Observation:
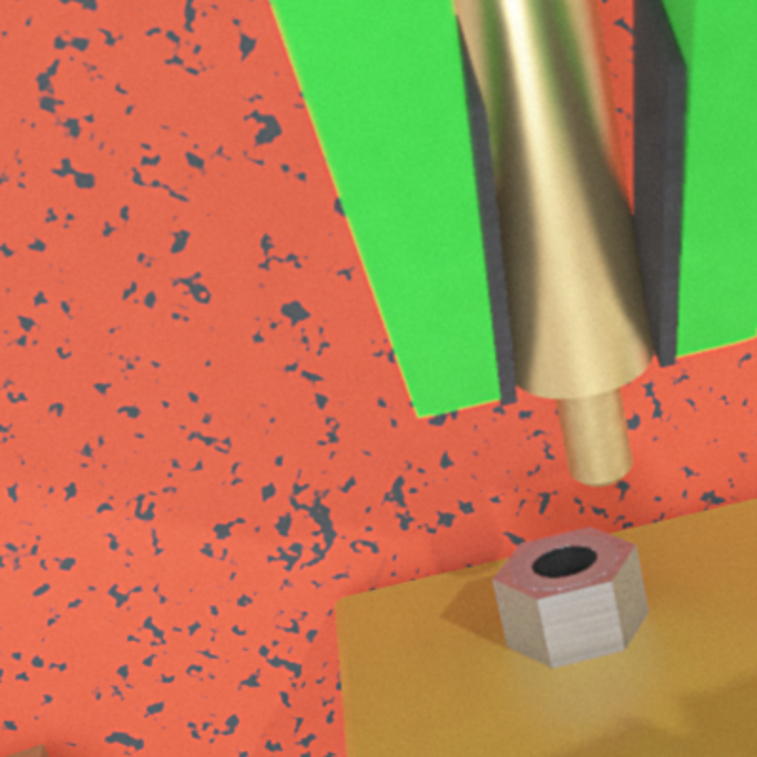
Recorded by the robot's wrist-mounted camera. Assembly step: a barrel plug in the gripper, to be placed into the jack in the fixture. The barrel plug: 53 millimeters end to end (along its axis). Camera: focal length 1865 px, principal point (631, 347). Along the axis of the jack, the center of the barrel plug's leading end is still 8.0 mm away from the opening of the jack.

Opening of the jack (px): (564, 562)
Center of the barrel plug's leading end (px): (602, 474)
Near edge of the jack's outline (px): (567, 577)
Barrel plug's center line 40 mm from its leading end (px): (520, 23)
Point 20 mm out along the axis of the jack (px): (521, 349)
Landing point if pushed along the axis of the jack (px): (618, 557)

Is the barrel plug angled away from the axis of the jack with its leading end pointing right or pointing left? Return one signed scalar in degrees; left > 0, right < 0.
0

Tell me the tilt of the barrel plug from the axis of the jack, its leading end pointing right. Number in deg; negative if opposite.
0

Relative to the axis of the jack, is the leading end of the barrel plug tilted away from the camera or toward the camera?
Away

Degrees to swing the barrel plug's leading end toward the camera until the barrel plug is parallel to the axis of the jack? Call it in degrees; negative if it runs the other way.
7

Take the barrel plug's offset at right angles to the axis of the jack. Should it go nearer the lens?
No

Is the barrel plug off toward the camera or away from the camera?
toward the camera
